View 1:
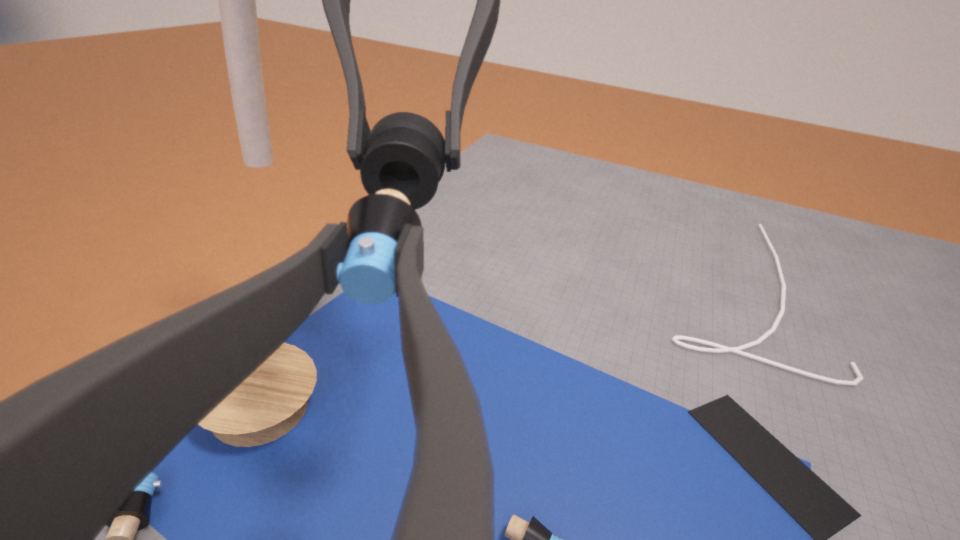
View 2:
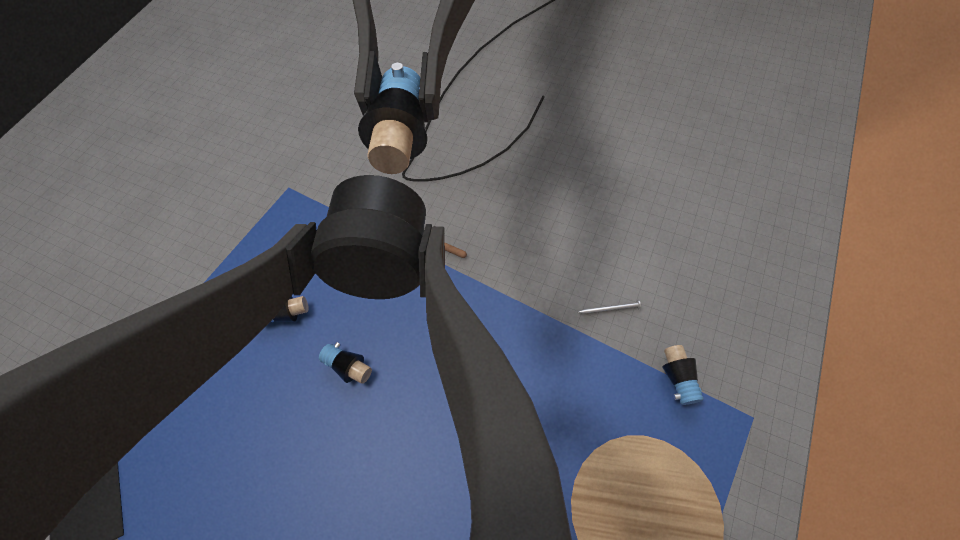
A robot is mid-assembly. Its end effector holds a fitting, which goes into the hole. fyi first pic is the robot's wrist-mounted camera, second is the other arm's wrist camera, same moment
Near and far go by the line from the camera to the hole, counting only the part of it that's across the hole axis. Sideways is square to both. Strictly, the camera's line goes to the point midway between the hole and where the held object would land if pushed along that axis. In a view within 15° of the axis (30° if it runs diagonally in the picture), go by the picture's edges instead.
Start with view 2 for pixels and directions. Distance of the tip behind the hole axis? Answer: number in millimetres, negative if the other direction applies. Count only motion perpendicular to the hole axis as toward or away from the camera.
0

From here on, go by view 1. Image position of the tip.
[390, 206]

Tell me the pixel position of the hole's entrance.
[399, 178]

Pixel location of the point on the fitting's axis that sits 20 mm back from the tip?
[379, 243]

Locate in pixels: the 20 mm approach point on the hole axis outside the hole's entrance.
[390, 209]

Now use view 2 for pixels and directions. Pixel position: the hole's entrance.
[379, 206]

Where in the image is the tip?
[388, 160]

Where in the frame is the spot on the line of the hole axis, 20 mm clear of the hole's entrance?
[388, 158]

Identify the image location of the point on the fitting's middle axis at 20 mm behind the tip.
[396, 118]

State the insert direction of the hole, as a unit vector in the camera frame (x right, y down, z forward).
[-0.04, 0.85, -0.53]

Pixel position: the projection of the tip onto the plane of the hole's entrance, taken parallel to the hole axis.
[379, 205]

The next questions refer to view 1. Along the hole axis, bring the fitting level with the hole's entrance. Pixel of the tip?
[399, 177]
